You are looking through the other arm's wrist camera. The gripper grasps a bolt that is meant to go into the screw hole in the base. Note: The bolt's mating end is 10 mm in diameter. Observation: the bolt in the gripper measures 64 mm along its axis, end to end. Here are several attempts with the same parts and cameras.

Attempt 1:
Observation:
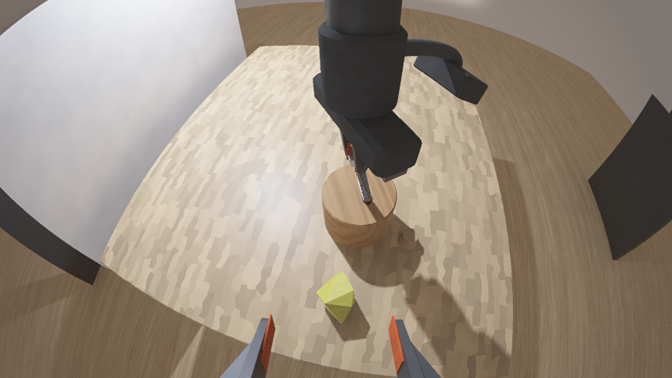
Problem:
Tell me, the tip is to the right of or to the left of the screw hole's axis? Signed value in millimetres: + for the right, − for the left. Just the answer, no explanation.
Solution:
-1.3
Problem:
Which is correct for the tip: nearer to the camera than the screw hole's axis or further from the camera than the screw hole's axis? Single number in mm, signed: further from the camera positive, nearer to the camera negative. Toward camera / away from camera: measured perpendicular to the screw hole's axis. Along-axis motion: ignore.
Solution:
-1.1
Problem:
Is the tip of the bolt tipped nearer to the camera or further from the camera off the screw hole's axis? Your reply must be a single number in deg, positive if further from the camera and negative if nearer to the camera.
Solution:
-5
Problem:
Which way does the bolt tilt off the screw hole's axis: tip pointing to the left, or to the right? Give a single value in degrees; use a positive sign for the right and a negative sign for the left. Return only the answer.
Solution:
15

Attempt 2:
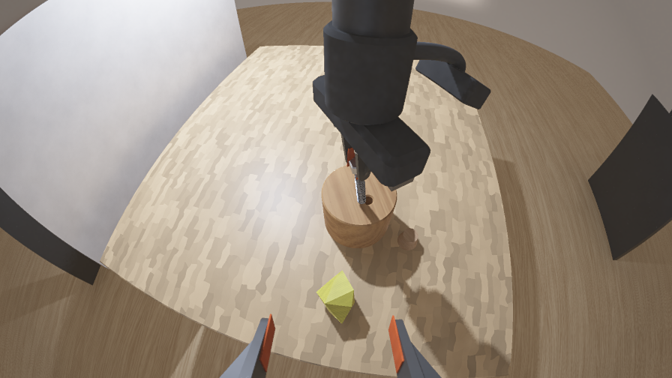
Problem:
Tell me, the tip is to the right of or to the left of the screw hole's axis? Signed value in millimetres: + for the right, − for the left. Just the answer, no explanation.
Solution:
-7.2
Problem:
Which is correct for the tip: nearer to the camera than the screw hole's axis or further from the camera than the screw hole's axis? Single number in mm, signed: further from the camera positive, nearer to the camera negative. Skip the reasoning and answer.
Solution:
-5.6
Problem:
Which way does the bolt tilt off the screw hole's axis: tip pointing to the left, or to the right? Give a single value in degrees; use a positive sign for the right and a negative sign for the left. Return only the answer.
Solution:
6

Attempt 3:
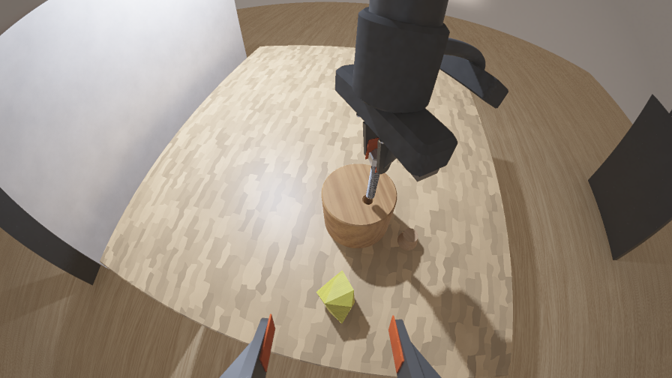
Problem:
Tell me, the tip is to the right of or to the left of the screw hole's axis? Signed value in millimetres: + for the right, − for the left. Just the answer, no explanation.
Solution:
1.4
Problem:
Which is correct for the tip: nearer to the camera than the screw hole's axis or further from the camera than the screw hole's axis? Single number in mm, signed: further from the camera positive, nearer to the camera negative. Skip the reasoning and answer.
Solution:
-1.8
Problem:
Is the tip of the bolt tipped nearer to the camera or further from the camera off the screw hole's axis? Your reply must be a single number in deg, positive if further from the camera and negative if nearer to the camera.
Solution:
-1
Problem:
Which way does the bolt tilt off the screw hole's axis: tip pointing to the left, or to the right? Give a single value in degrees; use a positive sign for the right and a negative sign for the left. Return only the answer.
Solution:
-2

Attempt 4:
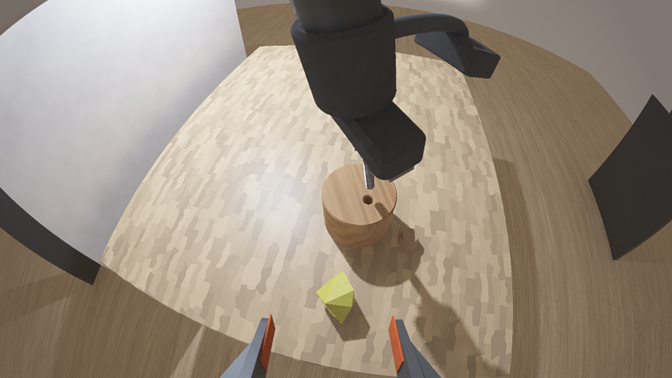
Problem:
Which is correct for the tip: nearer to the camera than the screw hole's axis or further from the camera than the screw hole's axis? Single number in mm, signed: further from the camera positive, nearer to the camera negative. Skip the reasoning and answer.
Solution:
6.1
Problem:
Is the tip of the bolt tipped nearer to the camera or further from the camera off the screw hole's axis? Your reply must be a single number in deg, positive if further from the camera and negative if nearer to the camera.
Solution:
3
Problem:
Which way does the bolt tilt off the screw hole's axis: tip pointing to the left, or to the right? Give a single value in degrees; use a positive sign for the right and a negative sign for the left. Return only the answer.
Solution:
8

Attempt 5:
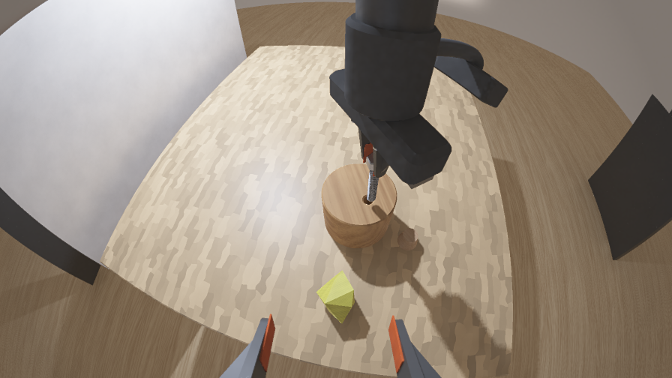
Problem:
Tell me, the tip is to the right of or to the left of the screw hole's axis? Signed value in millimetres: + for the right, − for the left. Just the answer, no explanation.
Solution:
3.0
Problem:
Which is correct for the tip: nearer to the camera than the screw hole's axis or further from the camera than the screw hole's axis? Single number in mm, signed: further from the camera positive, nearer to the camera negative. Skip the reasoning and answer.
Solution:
-3.5
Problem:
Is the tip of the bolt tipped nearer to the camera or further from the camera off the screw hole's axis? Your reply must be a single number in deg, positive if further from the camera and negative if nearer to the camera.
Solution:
0
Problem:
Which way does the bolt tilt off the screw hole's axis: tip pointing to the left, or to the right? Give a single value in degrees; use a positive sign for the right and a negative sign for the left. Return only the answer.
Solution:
2

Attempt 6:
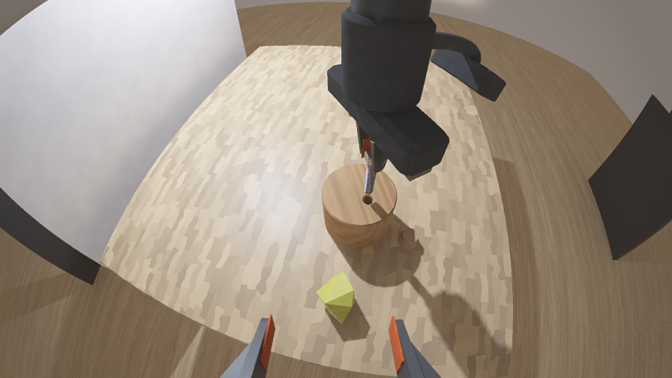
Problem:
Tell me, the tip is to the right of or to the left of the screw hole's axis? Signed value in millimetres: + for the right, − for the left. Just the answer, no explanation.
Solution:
-1.6
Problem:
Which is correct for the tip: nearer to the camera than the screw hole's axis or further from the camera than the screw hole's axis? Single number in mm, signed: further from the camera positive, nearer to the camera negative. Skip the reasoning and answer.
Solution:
2.7
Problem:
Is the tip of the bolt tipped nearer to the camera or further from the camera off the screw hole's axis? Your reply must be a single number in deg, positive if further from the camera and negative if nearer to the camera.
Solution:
3
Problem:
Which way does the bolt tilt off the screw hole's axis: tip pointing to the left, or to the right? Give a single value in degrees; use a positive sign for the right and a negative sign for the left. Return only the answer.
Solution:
-1
